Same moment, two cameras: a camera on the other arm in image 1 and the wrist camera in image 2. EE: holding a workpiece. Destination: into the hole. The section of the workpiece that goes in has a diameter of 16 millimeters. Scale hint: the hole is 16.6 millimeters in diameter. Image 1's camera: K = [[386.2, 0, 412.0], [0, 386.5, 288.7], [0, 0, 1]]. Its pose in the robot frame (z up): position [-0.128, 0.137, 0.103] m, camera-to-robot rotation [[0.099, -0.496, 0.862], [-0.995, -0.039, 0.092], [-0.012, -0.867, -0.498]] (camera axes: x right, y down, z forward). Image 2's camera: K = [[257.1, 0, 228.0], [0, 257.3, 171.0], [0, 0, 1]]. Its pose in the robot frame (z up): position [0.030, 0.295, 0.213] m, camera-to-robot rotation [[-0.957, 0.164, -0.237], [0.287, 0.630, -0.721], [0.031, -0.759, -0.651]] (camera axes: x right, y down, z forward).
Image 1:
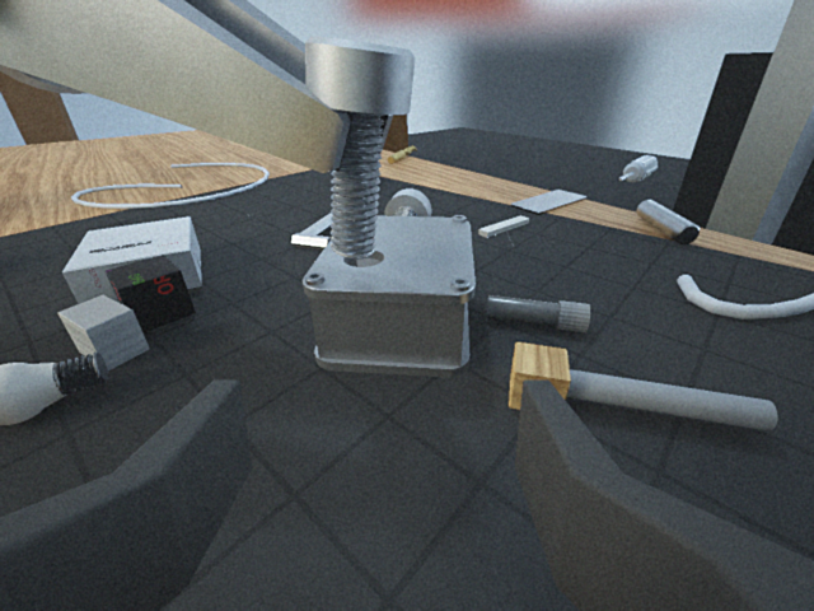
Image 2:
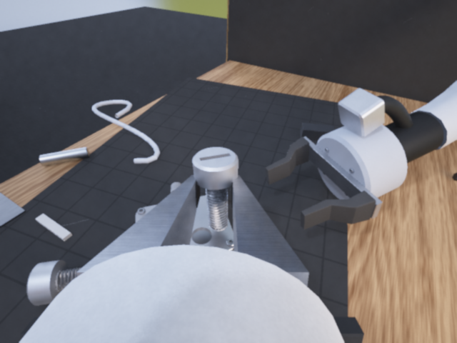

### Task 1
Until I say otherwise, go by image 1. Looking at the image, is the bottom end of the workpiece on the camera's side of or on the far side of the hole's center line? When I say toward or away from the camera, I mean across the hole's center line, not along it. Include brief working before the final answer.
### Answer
Image 1: tip at [353, 249], hole at [364, 257]
Image 2: tip at [218, 224], hole at [201, 235]
Let g be the gap along the axis, d the offset away from image 1's camera, and s the offset to the right in image 1
s ≈ -3.8 mm
In image 1 it looks 3.5 mm out along the axis: 0.91 g + 0.42 d + 0.01 s = 3.5
In image 2 it looks 13.7 mm across the axis (right is positive): -0.91 d - 0.4 s = 13.7
Solving: g = 10.1 mm, d = -13.4 mm
Answer: Camera's side

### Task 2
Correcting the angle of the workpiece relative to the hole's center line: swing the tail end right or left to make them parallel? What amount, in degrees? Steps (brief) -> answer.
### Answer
Tip at [353, 249]
50 mm back along its center line: [359, 93]
If it were straight, that would be at [338, 92]
The difference has a component of 21.5 px right
At about 3.44 px/mm, that's 21.5 / 3.44 = 6.2 mm
Its tail end leans asin(6.2 / 50) = 7° that way, so its tip points left
Answer: Left, 7 degrees
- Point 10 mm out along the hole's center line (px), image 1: [362, 234]
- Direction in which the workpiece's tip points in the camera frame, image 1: [-0.12, 0.86, 0.50]
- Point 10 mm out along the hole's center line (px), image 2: [201, 228]
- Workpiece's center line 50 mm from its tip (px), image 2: [215, 172]
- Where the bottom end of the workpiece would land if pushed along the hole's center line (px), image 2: [218, 232]
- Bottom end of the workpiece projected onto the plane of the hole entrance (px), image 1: [355, 273]

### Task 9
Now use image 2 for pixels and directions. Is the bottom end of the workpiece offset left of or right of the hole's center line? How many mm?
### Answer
Right, 13.6 mm

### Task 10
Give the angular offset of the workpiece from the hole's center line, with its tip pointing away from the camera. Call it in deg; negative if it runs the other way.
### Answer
-7
